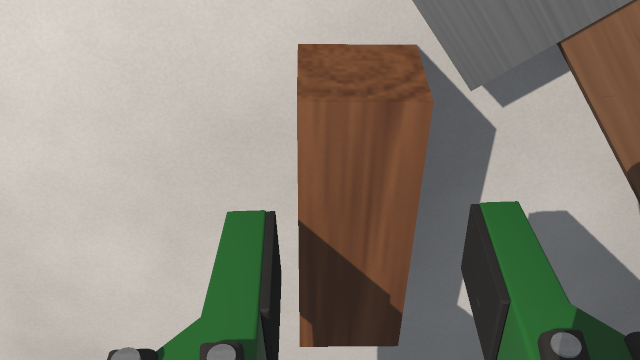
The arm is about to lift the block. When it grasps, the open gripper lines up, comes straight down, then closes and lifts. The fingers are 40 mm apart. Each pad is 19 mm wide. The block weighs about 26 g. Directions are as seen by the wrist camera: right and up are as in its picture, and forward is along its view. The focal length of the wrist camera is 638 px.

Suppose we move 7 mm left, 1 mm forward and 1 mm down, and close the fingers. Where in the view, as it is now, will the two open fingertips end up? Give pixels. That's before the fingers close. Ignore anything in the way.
[246, 247] and [431, 240]

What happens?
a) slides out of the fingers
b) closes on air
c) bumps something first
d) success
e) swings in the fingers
b

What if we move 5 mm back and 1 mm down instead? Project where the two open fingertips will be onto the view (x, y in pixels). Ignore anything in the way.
[277, 251] and [470, 245]

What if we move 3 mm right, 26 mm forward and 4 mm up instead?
[298, 218] and [455, 212]
